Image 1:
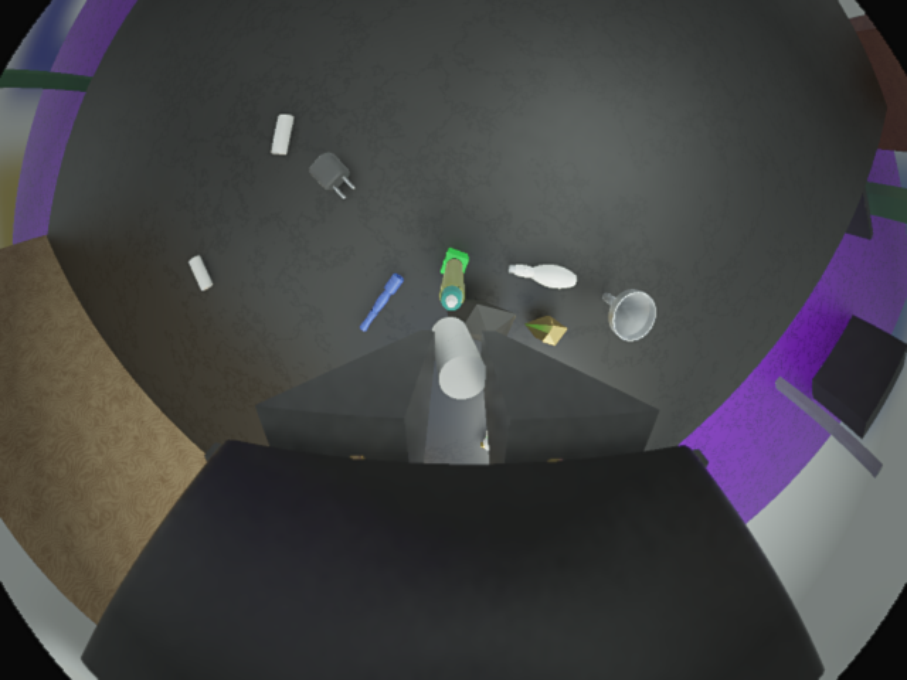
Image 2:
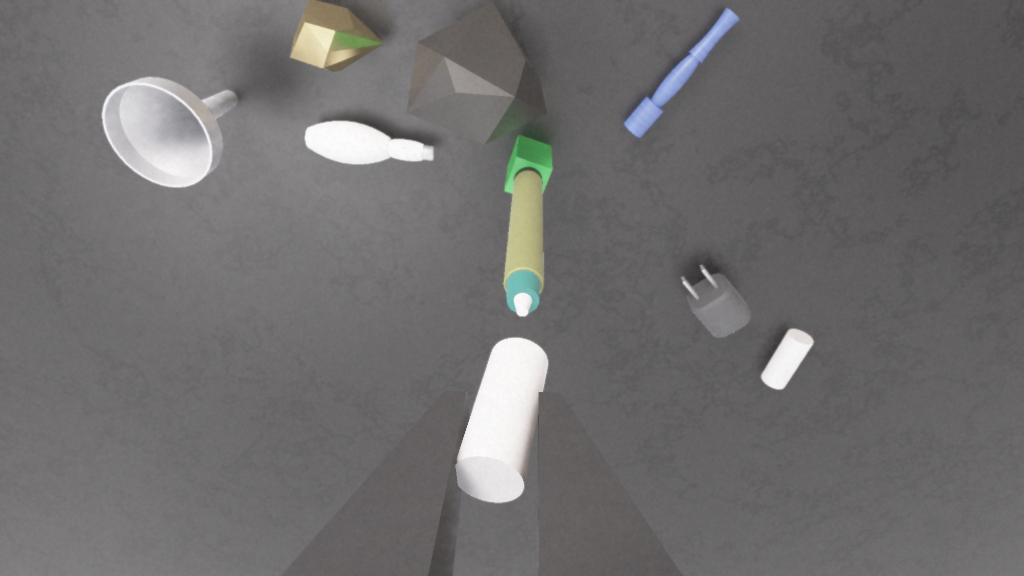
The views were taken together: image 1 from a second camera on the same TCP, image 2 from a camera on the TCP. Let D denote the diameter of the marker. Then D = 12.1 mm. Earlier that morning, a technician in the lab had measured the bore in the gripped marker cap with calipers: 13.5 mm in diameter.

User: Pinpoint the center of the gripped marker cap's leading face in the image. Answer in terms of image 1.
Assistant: [449, 334]
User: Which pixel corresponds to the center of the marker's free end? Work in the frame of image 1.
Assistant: [451, 304]
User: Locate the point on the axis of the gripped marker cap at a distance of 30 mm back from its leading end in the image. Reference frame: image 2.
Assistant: [497, 444]
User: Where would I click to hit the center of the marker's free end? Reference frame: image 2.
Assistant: [522, 311]
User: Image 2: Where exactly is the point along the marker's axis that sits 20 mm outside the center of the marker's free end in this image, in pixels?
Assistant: [520, 350]
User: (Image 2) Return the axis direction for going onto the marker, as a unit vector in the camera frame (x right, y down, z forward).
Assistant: [0.04, -0.57, 0.82]
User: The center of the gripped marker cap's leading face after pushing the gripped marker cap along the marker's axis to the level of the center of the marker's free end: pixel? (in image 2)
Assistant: [522, 299]
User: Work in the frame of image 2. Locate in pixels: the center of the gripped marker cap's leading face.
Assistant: [519, 359]
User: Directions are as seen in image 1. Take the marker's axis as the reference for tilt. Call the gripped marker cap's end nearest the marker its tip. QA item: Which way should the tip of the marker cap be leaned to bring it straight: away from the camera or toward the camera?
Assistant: The tip should be leaned 2° toward the camera.
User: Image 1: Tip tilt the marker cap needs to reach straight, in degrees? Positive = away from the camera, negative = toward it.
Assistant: -2°
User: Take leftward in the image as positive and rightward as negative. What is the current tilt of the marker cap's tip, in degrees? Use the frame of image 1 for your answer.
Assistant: 8°
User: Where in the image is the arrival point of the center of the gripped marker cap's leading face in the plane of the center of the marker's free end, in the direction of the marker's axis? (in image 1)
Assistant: [451, 313]
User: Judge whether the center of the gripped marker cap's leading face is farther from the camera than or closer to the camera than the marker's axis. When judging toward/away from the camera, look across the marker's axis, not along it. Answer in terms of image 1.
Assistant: farther
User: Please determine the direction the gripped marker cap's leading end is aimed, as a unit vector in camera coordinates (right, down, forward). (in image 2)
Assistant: [0.19, -0.58, 0.79]
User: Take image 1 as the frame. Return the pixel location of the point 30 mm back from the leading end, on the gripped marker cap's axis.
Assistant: [459, 364]
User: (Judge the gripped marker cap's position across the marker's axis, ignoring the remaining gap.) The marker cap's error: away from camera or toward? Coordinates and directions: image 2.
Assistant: Toward the camera.
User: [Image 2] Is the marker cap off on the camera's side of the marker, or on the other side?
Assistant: the camera's side
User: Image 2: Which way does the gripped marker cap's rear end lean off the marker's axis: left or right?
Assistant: left
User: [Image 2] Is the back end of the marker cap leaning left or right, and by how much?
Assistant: Left, 8°
